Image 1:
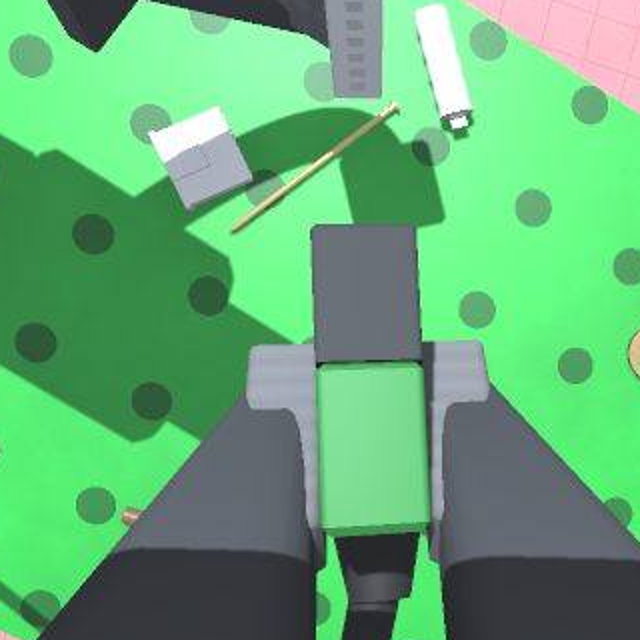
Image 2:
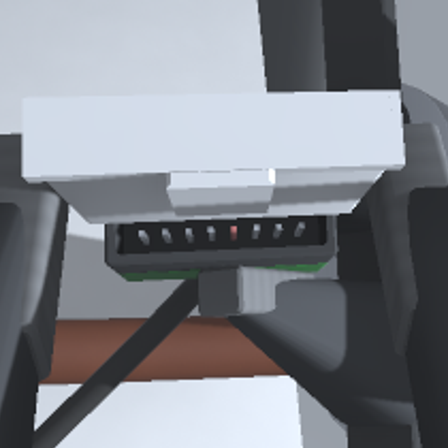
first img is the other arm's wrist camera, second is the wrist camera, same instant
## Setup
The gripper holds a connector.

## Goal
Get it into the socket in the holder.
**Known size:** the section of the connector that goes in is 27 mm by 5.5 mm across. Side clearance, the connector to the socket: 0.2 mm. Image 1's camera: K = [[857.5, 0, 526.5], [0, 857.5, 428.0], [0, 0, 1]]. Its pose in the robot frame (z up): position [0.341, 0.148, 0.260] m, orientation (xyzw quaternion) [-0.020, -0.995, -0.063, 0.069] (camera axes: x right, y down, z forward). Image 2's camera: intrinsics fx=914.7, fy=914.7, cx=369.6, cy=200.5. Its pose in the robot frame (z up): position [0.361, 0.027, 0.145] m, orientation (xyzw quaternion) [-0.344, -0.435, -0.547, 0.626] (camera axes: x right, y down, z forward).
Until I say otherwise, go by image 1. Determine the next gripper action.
It's lined up and straight, so slide it straight in.
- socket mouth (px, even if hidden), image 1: (365, 276)
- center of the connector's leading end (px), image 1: (355, 33)
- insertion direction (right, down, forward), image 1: [0.06, 0.99, -0.11]
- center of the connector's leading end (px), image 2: (221, 192)
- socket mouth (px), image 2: (222, 227)
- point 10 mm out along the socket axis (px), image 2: (222, 215)
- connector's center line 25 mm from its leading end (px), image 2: (218, 135)
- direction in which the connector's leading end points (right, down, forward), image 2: [-0.15, 0.17, 0.97]
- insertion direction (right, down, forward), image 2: [-0.15, 0.17, 0.97]
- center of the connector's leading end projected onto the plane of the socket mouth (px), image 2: (222, 227)
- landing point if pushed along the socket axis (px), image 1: (365, 276)
